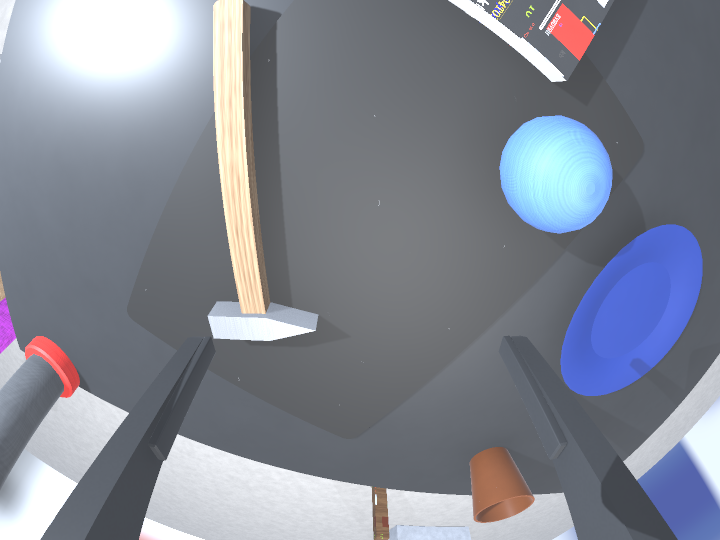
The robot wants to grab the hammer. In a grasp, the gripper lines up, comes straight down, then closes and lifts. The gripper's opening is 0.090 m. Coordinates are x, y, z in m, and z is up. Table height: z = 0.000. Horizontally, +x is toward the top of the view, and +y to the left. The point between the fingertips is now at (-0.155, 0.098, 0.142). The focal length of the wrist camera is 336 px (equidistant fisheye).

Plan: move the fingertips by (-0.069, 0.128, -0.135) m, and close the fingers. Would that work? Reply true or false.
false
